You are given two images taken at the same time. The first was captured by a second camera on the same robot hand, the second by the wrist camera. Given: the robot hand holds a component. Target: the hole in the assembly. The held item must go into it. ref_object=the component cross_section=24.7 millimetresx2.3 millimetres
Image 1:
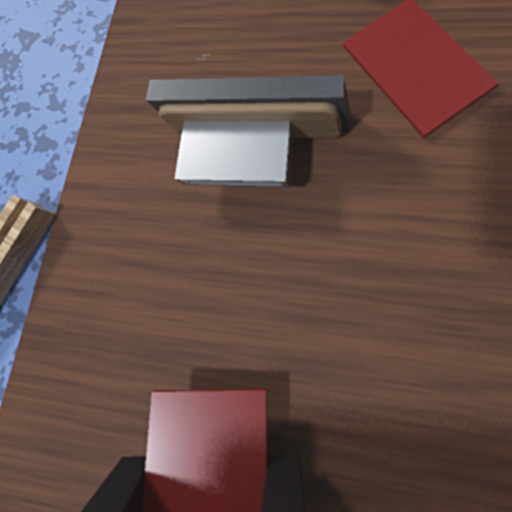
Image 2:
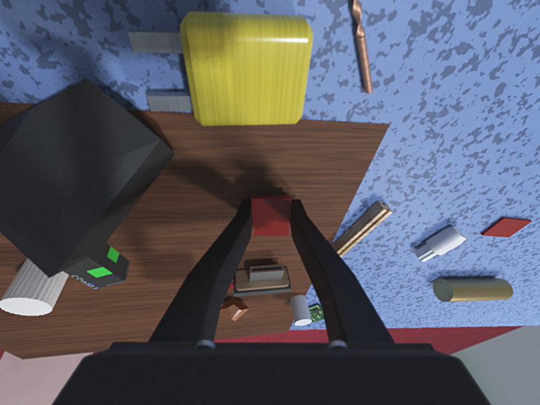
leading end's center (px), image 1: (209, 389)
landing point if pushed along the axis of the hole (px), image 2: (266, 268)

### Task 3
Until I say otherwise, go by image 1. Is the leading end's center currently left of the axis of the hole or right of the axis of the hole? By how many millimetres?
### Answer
0.4 mm right
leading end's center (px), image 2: (271, 234)
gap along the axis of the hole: 46.1 mm
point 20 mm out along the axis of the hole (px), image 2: (268, 255)
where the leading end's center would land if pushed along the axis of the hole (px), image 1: (233, 183)
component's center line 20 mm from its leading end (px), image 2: (271, 215)
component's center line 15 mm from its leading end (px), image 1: (206, 472)
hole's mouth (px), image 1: (232, 183)

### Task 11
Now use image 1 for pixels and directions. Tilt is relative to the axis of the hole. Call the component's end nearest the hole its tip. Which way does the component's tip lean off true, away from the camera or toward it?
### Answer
Away

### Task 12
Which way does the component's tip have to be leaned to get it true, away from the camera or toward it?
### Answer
Toward
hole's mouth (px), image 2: (266, 268)
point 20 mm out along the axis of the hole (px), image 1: (222, 265)

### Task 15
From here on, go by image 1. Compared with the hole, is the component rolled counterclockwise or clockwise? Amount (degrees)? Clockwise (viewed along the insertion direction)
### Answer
8 degrees clockwise
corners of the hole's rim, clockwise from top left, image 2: (251, 268), (281, 265), (282, 269), (251, 271)

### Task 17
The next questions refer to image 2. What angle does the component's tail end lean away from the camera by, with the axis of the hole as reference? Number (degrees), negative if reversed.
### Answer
-1
